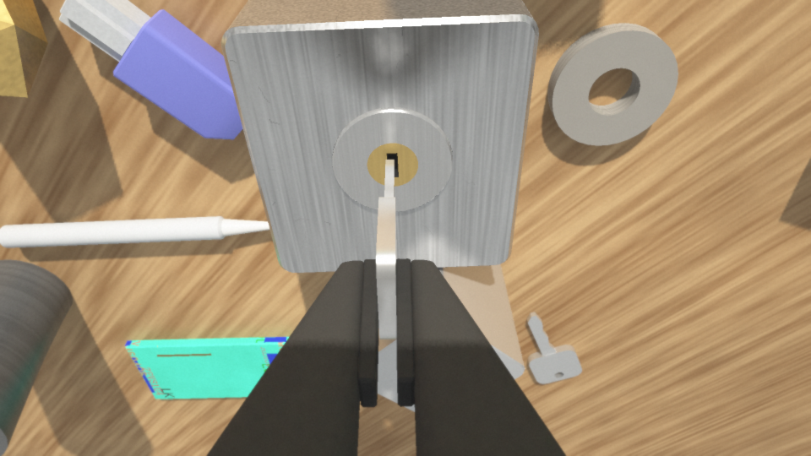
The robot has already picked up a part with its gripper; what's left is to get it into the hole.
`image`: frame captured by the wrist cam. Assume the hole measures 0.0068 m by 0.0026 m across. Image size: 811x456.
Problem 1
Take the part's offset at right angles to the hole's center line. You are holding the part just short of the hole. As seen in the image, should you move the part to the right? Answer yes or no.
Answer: Yes

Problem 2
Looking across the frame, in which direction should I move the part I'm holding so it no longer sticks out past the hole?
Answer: To the right.

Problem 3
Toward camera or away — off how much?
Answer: 2.0 mm toward the camera.

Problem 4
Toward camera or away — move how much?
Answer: 2.0 mm away from the camera.

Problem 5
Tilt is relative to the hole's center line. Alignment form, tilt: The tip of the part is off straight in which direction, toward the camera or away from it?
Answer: The tip is off straight by 2° away from the camera.

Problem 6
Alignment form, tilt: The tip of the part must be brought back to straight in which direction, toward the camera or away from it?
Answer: The tip must be brought back 2° toward the camera.
